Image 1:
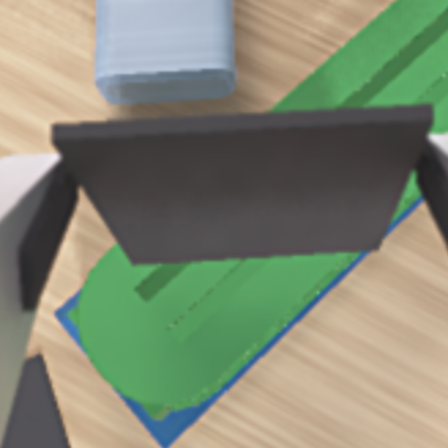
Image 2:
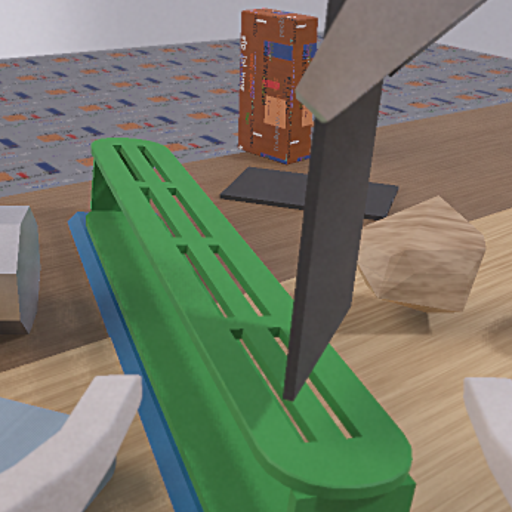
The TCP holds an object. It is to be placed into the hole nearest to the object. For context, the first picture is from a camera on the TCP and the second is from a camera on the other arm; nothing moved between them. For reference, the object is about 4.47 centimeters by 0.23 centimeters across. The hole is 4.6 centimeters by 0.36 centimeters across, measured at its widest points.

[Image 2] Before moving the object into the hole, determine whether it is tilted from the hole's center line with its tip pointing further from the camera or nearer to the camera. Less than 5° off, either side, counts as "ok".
ok
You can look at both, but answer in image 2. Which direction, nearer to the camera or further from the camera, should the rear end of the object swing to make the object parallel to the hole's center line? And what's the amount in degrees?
Further, 2°
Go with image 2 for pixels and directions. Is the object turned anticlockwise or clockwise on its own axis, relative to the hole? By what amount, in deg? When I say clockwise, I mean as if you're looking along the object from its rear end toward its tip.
Clockwise, 39°
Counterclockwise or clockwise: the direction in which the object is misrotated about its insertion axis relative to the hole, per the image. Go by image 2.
clockwise
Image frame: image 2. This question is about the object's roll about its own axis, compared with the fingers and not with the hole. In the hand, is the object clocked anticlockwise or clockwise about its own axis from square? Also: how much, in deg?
0°
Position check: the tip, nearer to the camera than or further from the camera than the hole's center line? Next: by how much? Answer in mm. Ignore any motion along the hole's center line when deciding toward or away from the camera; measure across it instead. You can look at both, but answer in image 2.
Nearer, 2.5 mm
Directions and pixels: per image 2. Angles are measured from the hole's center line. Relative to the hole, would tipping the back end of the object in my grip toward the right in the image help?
Yes
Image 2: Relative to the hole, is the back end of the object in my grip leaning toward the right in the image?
No
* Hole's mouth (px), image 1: (266, 250)
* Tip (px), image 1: (256, 252)
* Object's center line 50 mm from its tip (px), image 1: (249, 182)
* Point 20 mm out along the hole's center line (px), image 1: (270, 231)
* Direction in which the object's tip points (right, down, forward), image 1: [-0.04, 0.41, 0.91]
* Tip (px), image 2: (320, 348)
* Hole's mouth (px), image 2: (309, 376)
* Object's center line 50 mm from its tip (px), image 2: (350, 120)
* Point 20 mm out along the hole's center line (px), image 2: (324, 294)
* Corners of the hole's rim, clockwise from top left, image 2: (266, 327), (280, 327), (362, 436), (346, 438)
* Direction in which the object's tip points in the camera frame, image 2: [-0.10, 0.92, 0.37]
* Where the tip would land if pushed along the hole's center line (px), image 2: (314, 383)
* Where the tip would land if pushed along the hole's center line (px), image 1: (255, 259)
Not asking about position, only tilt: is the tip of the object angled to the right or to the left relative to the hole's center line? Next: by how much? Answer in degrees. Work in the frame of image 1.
Right, 2°
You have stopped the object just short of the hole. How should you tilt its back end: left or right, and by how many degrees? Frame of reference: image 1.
Right, 2°
